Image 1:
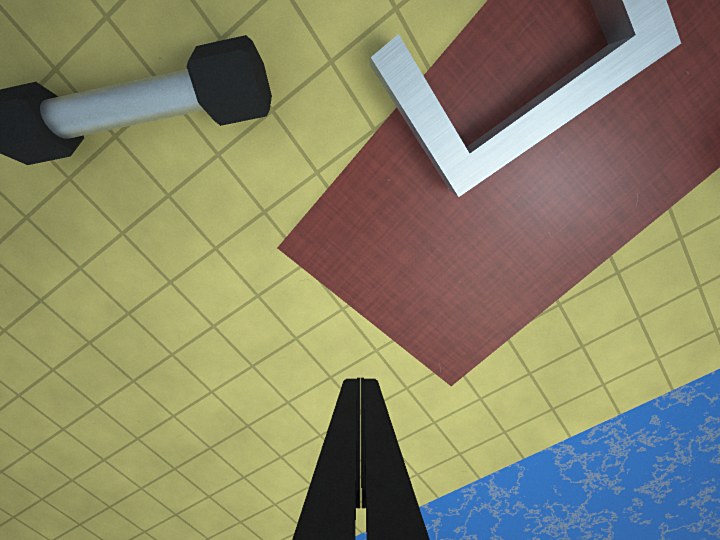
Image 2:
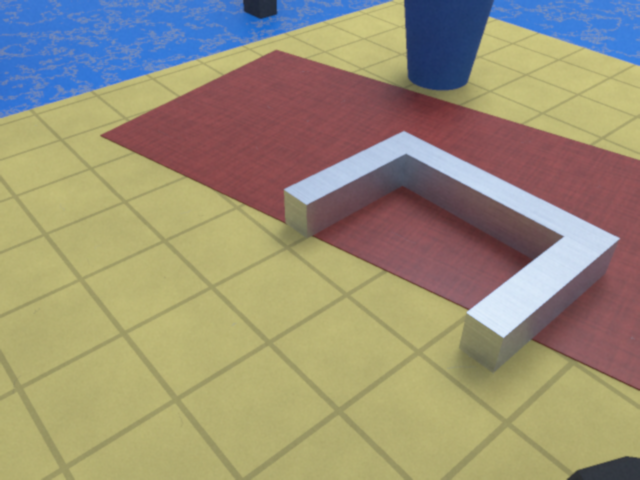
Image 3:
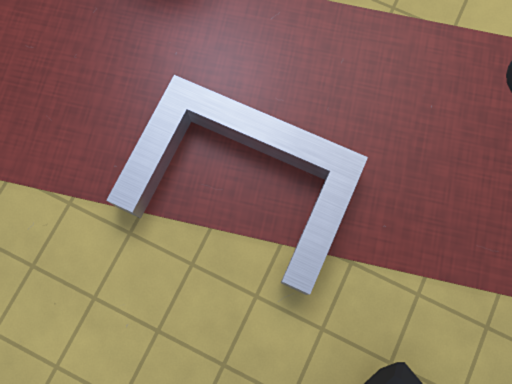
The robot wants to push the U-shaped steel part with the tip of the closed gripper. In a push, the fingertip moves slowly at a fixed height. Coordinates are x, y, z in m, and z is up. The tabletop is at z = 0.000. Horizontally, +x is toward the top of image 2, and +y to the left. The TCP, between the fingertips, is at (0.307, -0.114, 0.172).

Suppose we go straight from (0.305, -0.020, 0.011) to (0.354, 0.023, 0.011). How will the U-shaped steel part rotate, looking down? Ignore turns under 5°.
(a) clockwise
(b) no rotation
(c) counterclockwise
a

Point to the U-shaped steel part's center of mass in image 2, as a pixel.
(456, 219)
